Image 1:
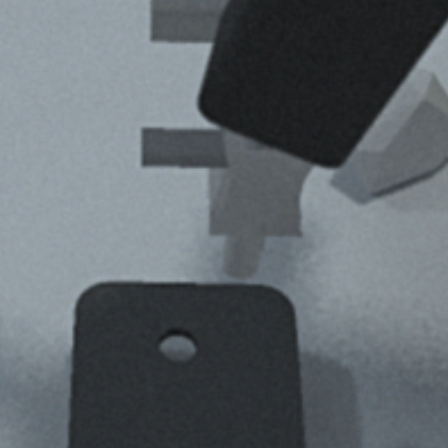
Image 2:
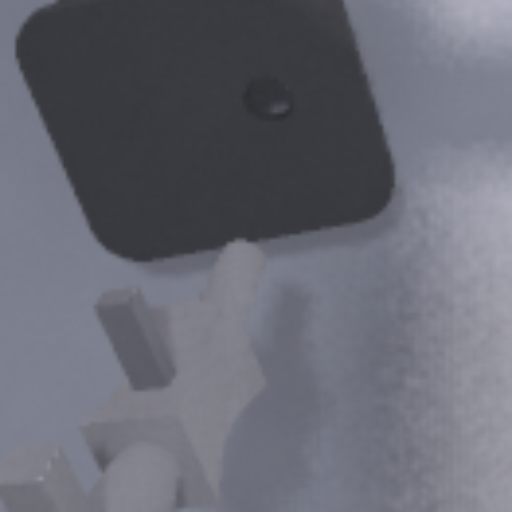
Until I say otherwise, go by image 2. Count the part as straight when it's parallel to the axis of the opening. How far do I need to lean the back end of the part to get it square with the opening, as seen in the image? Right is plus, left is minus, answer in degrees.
5°
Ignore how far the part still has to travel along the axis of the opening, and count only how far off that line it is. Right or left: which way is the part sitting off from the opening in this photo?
right
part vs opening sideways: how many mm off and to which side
2.3 mm, right
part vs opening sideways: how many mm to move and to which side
2.3 mm, left
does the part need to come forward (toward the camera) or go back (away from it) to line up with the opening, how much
forward, 6.3 mm
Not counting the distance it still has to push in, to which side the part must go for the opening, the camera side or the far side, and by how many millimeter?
To the camera side, 6.3 mm.
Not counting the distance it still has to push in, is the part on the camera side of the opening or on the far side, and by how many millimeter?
On the far side, 6.3 mm.
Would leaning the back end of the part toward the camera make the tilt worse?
No
